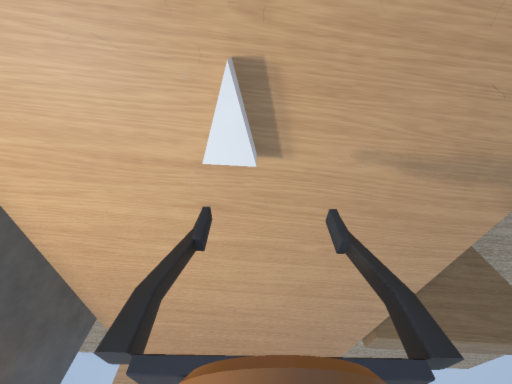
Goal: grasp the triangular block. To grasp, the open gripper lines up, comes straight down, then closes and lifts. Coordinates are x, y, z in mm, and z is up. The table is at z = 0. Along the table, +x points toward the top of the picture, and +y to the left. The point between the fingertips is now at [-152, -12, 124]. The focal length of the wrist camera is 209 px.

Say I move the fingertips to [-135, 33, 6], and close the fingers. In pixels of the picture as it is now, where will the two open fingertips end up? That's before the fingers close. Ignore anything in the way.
[187, 125] and [259, 127]

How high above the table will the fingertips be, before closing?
6 mm

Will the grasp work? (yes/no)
yes
